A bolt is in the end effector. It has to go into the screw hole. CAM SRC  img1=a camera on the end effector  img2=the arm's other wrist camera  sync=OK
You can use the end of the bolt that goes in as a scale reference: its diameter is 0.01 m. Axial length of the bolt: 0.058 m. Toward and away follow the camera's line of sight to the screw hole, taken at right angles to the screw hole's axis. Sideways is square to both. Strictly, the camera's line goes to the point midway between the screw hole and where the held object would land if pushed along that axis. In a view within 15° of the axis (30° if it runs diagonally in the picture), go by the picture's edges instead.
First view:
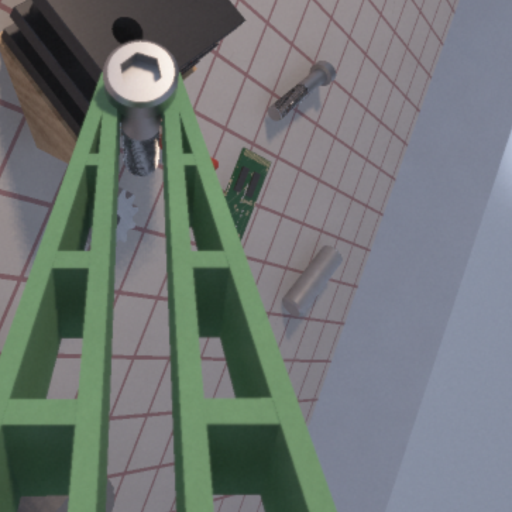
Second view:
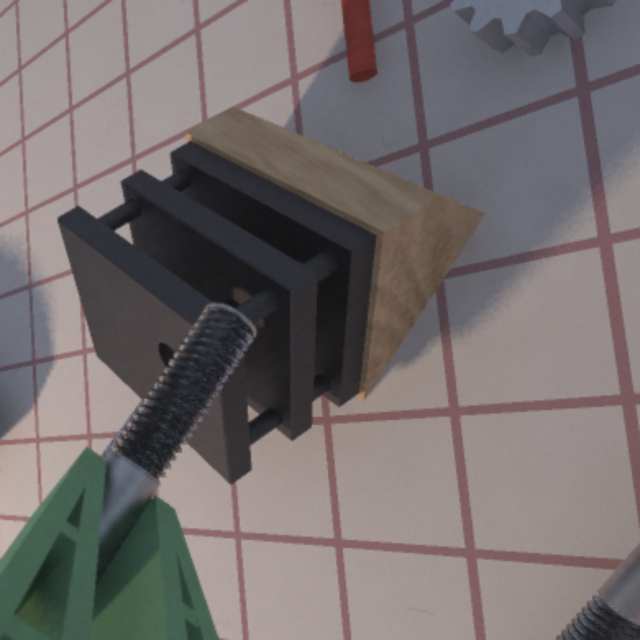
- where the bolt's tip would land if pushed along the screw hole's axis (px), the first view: [137, 163]
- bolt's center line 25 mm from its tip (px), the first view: [140, 129]
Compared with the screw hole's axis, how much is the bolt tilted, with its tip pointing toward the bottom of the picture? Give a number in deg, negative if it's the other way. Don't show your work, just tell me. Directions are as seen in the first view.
17.6
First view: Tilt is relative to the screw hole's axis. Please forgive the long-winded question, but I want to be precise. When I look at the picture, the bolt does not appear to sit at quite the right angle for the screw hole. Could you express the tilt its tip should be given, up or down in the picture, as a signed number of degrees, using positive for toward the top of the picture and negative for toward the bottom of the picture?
+17.6°
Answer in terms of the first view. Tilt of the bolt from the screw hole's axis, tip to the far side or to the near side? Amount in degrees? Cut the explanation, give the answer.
14.2° to the far side
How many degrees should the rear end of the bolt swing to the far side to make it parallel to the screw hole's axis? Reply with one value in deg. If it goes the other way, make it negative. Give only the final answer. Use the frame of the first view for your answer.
14.2
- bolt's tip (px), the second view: [232, 319]
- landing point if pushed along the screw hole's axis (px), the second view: [245, 310]
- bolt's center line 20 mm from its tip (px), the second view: [168, 416]
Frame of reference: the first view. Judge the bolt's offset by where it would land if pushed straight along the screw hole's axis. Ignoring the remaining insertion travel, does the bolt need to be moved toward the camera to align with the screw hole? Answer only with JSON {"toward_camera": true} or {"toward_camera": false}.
{"toward_camera": false}
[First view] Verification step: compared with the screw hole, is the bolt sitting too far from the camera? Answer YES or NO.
NO
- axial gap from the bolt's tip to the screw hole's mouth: 2.9 mm
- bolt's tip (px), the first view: [140, 161]
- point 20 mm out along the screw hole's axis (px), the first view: [152, 1]
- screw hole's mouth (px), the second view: [172, 362]
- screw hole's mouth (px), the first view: [127, 31]
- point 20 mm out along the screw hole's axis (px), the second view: [101, 409]
